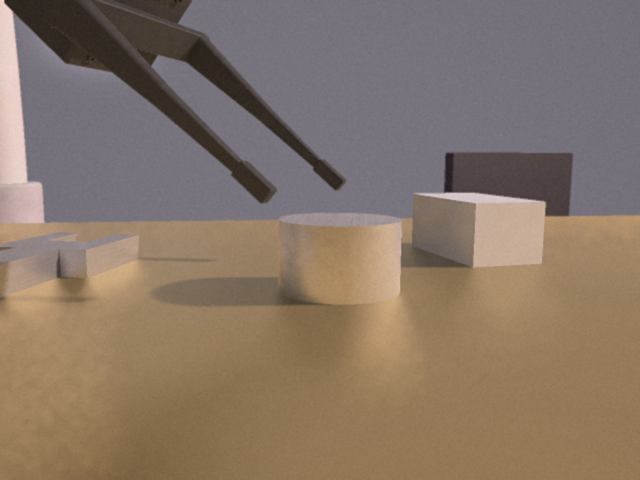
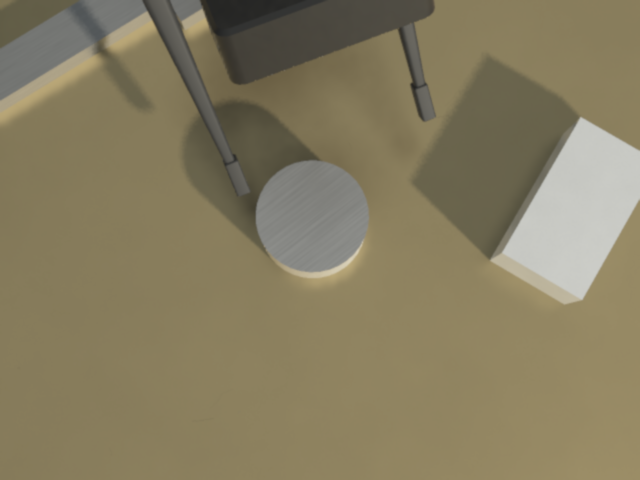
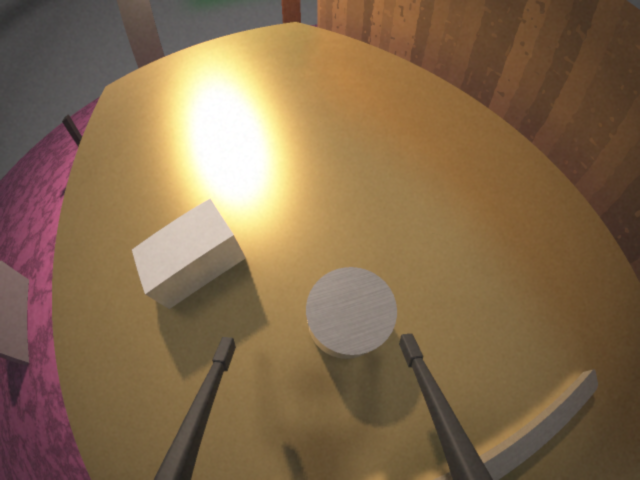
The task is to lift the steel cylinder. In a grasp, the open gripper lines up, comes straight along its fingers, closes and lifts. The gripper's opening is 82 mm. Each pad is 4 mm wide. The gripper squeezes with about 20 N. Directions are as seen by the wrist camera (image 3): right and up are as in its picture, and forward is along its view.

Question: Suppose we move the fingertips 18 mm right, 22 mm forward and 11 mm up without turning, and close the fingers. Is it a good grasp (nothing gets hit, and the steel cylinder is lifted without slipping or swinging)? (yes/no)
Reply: yes
